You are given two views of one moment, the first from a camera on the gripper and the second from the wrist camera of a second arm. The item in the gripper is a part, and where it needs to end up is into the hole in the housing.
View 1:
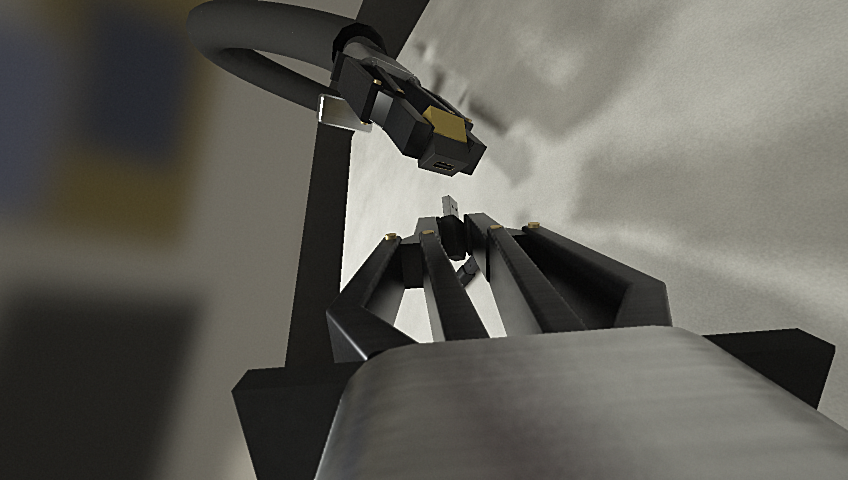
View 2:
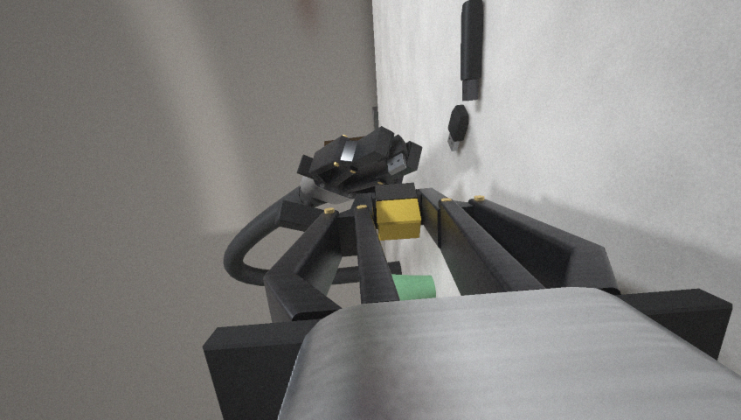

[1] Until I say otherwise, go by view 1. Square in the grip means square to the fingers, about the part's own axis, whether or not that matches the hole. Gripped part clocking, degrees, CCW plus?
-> +26°
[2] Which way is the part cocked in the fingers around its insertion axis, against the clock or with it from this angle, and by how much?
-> Against the clock, 26°
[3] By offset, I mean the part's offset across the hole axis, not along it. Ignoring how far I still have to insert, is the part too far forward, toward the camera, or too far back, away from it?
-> It's too far back.
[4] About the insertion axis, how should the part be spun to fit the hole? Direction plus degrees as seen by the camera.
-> CCW 30°
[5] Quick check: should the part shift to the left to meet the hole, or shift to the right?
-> It should shift to the left.
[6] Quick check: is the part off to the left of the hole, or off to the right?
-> It's off to the right.
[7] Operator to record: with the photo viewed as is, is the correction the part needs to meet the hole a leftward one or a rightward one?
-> Leftward
